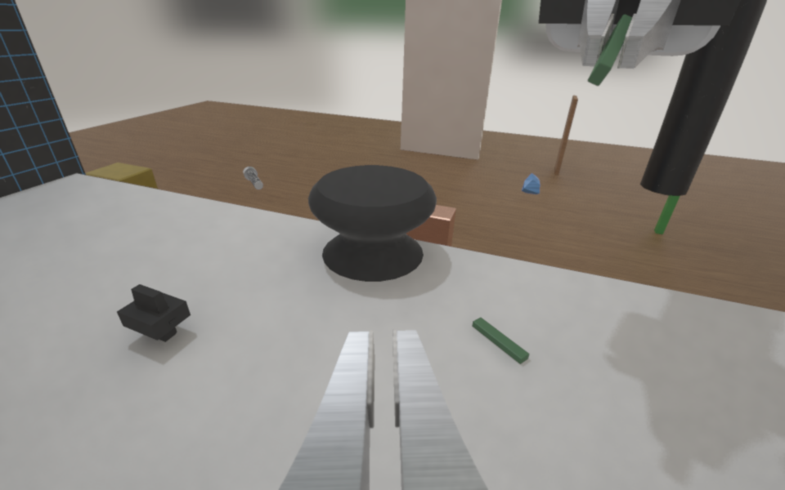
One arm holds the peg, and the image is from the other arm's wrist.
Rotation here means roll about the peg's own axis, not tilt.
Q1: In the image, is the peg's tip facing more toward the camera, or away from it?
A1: toward
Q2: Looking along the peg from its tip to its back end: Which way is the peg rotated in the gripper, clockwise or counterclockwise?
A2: clockwise
